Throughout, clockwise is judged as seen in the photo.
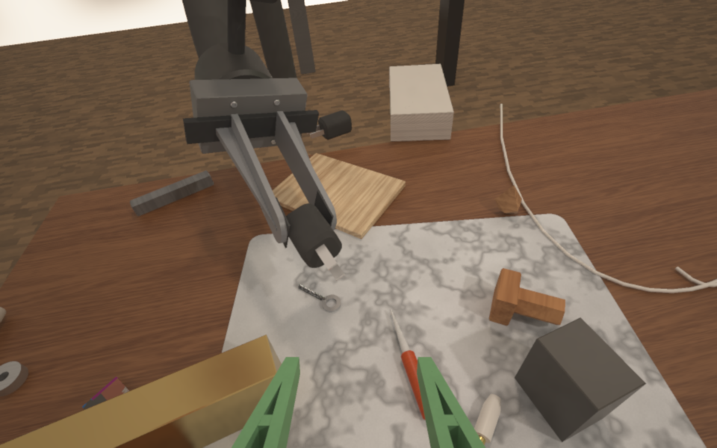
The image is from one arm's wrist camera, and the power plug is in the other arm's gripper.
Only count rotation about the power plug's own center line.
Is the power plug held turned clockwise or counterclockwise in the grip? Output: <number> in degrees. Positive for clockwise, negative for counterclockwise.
-29

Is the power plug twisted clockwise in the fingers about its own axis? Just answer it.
no
